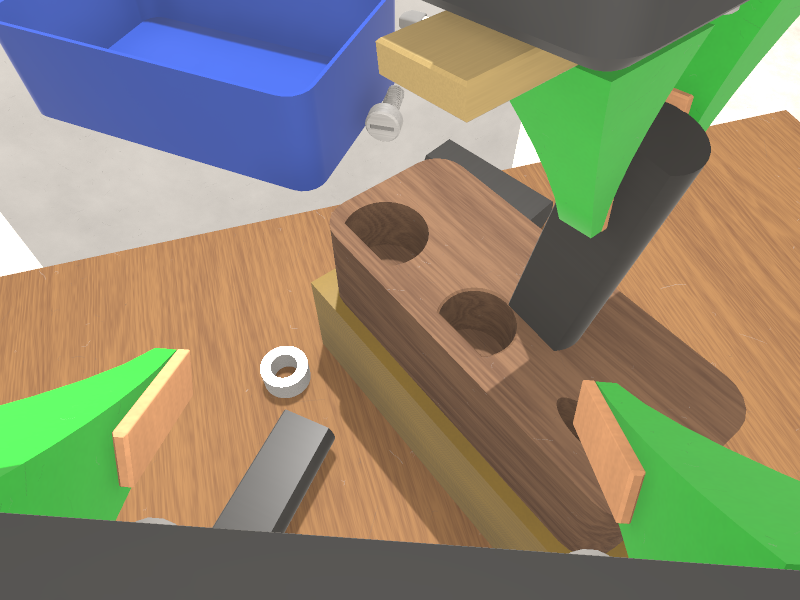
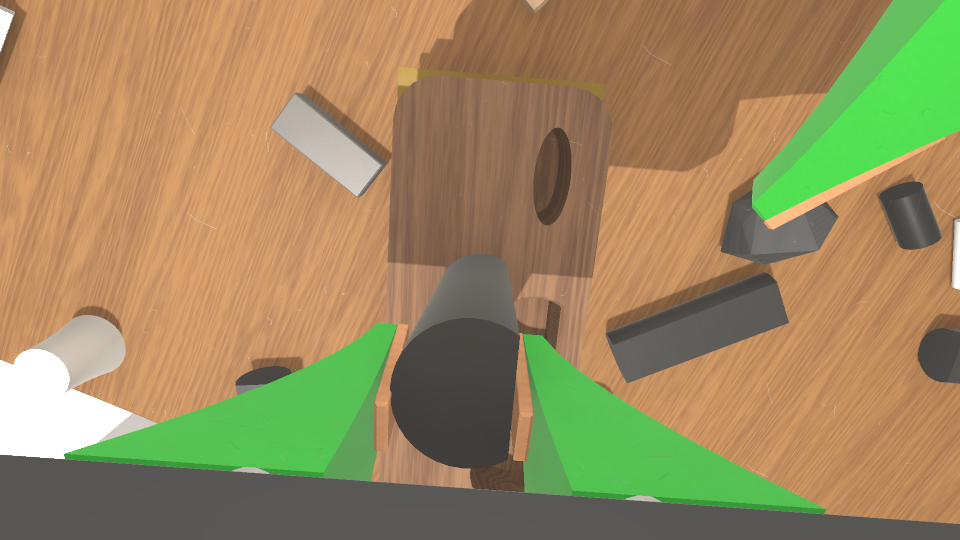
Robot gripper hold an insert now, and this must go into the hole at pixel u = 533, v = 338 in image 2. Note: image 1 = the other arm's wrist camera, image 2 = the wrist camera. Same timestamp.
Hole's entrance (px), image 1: (477, 320)
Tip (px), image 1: (545, 316)
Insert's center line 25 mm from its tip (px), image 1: (572, 270)
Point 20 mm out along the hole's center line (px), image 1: (484, 282)
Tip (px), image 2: (479, 295)
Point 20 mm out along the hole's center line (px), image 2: (541, 366)
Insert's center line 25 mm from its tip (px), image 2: (477, 316)
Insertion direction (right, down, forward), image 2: [0.01, -0.26, 0.97]
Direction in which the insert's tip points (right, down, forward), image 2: [0.04, -0.16, 0.99]
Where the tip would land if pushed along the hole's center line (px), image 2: (479, 293)
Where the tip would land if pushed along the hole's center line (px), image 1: (544, 318)

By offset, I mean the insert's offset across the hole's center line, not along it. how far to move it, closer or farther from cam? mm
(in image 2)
farther, 17 mm

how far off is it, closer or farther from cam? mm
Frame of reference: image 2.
closer, 17 mm

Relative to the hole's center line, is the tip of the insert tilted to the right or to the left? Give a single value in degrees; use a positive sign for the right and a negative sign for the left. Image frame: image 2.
1

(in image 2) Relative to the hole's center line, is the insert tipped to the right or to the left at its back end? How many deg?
1 degree left

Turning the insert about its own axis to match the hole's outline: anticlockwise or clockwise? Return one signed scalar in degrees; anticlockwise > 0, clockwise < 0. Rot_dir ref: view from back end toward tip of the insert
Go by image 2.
0

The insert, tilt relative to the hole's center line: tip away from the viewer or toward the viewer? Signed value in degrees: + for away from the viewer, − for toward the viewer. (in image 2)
6
